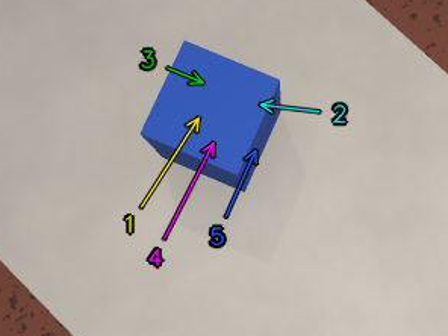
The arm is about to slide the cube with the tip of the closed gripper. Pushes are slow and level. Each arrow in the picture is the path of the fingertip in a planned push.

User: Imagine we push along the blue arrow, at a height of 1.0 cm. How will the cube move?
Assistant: It slides, and turns counterclockwise by about 40° (seen from above).
